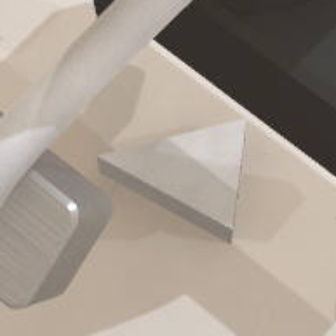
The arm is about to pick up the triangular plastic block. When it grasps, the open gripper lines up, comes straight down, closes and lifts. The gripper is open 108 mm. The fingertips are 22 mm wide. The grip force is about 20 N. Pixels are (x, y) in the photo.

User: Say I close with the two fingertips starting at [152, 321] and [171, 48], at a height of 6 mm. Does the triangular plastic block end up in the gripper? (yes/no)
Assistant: yes
